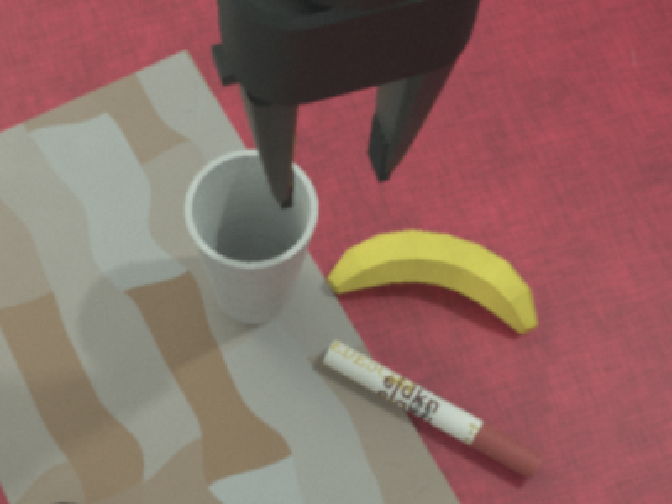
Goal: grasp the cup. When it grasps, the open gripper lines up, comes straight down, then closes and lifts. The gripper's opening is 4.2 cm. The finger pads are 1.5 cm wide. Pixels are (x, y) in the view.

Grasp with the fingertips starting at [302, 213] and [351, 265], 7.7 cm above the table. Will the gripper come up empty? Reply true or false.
true
